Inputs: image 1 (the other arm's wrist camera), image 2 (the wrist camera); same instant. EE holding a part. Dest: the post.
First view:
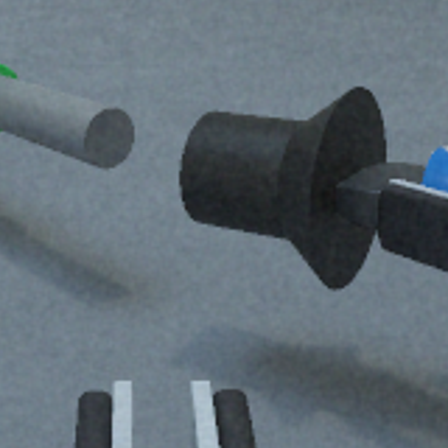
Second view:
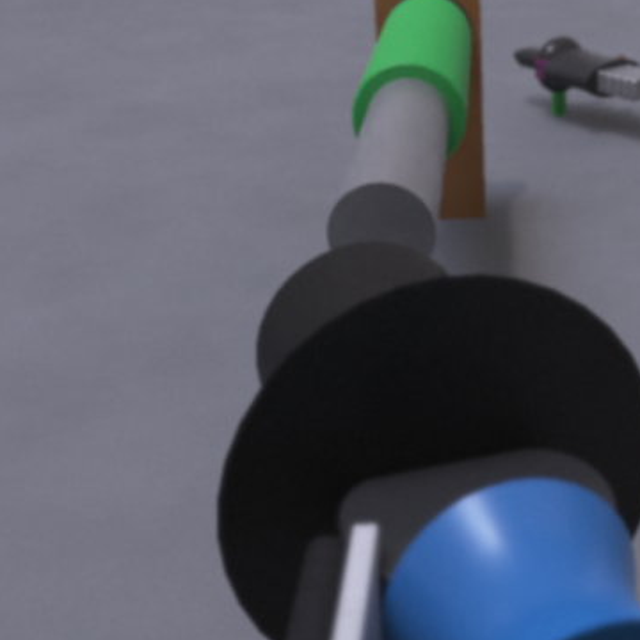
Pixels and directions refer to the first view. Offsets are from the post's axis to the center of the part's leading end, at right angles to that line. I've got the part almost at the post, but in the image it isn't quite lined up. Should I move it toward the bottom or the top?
bottom
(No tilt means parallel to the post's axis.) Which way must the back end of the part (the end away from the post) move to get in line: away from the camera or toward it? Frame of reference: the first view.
Toward it
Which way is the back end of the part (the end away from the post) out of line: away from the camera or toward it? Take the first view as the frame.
Away from the camera
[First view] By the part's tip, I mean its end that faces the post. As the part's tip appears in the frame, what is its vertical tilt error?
Tip tilted down
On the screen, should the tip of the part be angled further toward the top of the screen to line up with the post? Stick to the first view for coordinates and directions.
Yes
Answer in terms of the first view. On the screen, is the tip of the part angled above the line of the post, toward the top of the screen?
No
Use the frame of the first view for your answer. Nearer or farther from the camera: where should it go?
nearer
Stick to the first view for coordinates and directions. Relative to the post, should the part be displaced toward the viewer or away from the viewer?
Toward the viewer
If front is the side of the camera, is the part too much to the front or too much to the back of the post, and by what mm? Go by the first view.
Too much to the back, 0.9 mm.
